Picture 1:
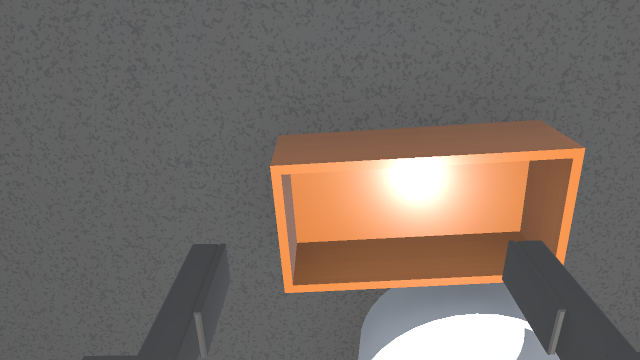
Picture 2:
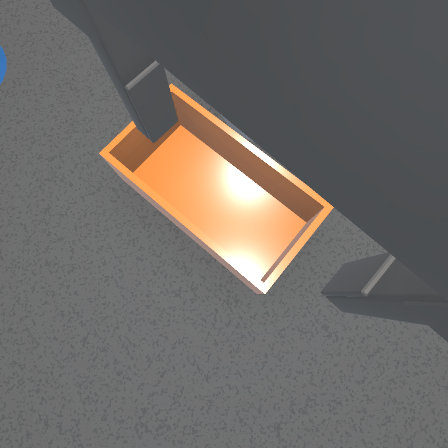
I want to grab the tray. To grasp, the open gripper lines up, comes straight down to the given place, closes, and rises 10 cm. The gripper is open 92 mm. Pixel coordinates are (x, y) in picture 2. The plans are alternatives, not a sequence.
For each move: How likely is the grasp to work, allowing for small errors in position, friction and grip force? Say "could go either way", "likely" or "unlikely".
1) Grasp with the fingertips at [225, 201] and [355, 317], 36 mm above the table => could go either way
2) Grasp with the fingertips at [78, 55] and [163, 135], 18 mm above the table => likely
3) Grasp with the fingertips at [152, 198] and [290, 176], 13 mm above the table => unlikely
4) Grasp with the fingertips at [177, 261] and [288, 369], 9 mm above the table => unlikely
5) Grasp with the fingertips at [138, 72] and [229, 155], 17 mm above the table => unlikely
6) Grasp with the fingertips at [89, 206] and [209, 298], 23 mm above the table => unlikely
